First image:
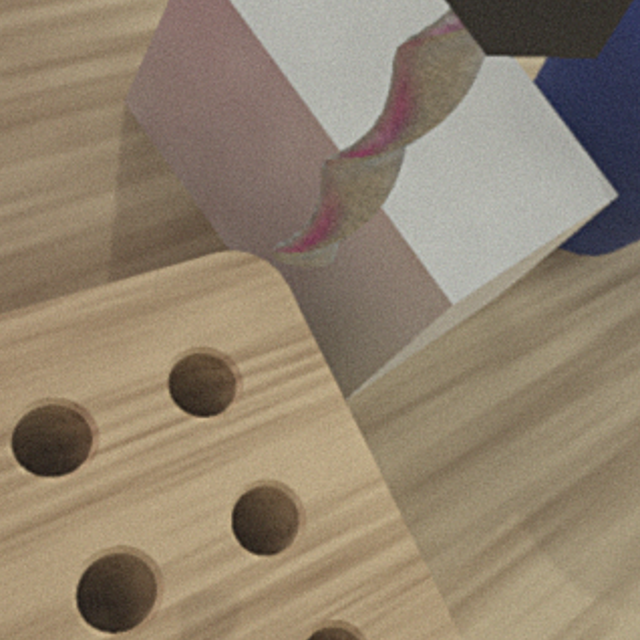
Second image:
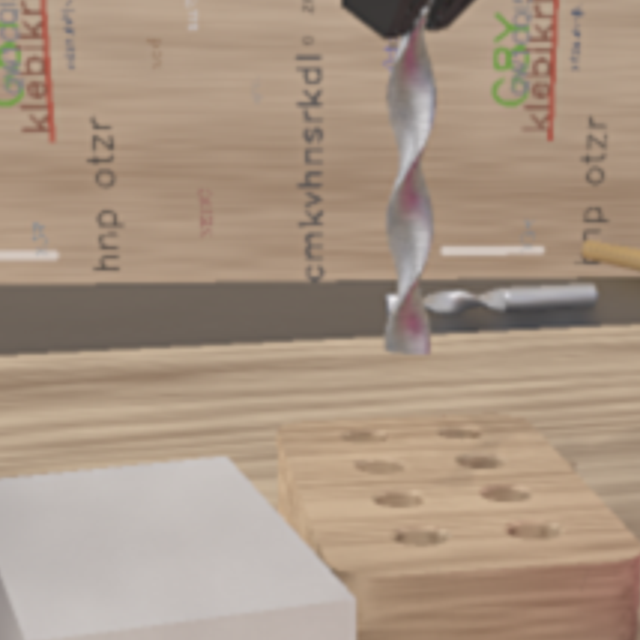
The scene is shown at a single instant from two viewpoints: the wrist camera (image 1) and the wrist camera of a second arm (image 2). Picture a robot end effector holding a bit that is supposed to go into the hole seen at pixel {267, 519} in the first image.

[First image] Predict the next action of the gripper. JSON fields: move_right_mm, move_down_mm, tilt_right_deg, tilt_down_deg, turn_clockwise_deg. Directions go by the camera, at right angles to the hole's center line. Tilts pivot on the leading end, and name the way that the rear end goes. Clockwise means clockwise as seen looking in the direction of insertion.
{"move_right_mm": 8.4, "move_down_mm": 17.0, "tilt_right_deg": 1, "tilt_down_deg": 2, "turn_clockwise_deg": 0}
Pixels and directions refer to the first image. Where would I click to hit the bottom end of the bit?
(303, 254)
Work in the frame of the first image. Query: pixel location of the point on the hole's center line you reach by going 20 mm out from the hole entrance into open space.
(337, 464)
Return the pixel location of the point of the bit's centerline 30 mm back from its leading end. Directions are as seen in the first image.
(436, 64)
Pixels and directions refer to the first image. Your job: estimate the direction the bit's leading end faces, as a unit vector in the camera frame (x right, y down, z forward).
[-0.50, 0.51, 0.70]
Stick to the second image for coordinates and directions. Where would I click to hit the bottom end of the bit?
(407, 351)
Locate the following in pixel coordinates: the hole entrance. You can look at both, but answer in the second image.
(399, 498)
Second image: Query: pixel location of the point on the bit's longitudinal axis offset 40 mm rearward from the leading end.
(412, 40)
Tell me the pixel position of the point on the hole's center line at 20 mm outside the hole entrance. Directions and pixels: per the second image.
(400, 369)
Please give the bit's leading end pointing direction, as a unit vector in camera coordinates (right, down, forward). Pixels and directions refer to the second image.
[-0.02, 0.92, 0.40]
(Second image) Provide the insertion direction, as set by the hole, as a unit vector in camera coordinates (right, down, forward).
[-0.01, 0.93, 0.35]
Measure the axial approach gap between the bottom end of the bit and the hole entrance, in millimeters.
27.3 mm
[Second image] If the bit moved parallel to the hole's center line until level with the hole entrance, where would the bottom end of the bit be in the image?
(405, 541)
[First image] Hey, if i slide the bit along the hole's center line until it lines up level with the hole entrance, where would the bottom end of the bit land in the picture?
(217, 359)
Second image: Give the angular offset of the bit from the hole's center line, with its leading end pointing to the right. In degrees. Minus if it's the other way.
0
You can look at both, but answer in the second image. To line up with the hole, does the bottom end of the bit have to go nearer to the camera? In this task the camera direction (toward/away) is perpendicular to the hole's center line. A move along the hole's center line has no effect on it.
No
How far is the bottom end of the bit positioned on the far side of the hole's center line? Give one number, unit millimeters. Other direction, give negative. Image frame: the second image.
-18.9
